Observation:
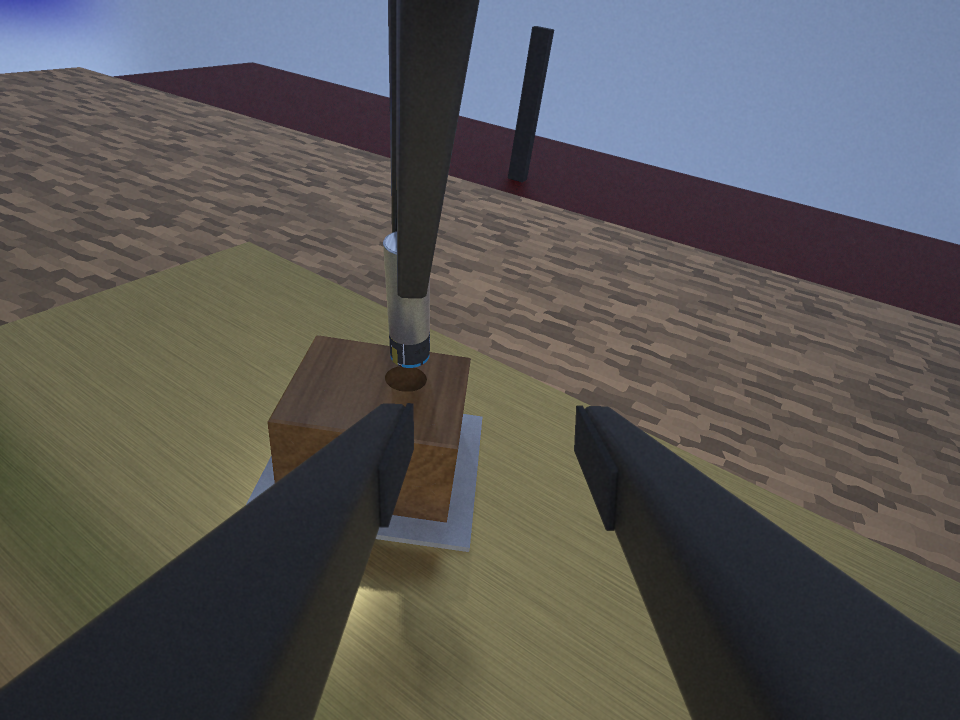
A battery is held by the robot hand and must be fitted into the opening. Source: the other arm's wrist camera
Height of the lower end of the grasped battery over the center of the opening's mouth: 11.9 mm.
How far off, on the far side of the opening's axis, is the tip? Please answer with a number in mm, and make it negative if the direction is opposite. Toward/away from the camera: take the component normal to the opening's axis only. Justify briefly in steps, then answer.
Tip at (410, 354), opening at (405, 378)
Gap along the axis ≈ 11.9 mm
Pushed straight in, it lands at (408, 372)
Its miss has a component of 6.4 px further from the camera
Scale that way ≈ 1.13 px/mm
Offset = 6.4 / 1.13 = 5.7 mm
Final answer: 5.7
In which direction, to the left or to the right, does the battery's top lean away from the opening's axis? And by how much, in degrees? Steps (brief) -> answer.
Tip at (410, 354)
30 mm back along its center line: (408, 311)
If it were straight, that would be at (413, 306)
The difference has a component of 4.6 px to the left
At about 2.01 px/mm, that's 4.6 / 2.01 = 2.3 mm
Its top leans asin(2.3 / 30) = 4° that way, so its tip points to the right
Final answer: 4° left
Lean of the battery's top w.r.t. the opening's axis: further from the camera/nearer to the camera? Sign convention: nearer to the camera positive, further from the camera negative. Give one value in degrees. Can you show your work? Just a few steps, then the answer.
Tip at (410, 354)
30 mm back along its center line: (408, 311)
If it were straight, that would be at (413, 306)
The difference has a component of 4.2 px nearer to the camera
At about 1.03 px/mm, that's 4.2 / 1.03 = 4.1 mm
Its top leans asin(4.1 / 30) = 8° that way, so its tip points further from the camera
Final answer: 8
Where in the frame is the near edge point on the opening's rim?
(404, 391)
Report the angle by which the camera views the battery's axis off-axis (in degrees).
47
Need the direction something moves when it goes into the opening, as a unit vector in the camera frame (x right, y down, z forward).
[-0.13, 0.80, 0.58]
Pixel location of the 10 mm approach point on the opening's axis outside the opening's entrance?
(407, 363)
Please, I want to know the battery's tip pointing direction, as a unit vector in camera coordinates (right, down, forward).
[-0.06, 0.72, 0.69]
